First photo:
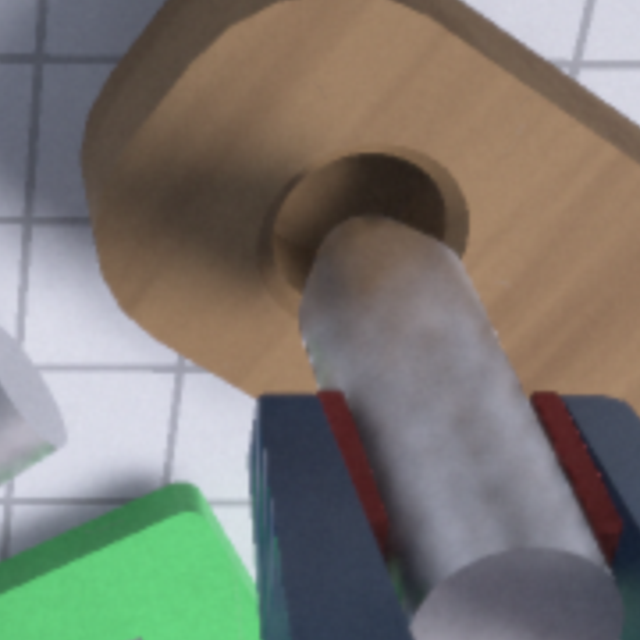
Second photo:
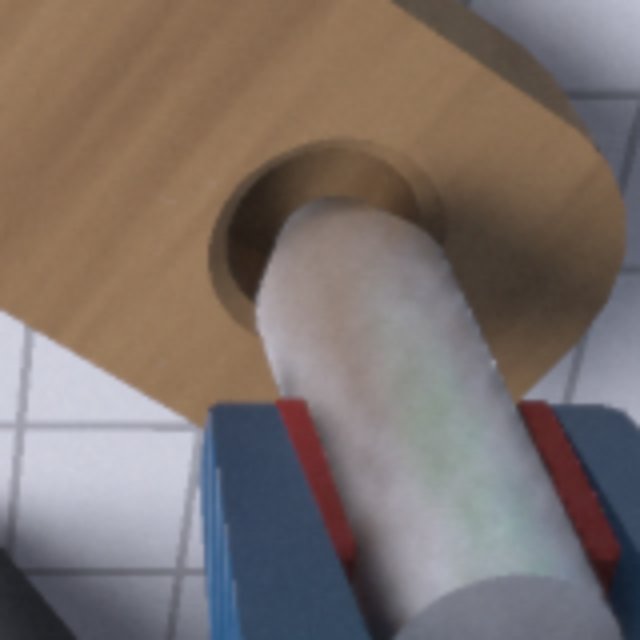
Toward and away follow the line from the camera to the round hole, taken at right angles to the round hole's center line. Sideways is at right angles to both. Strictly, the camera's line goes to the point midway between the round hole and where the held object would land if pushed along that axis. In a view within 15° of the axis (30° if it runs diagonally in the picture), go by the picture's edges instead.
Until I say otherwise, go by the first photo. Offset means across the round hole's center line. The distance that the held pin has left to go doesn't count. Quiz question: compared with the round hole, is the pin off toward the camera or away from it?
Away from it

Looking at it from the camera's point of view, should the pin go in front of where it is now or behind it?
front
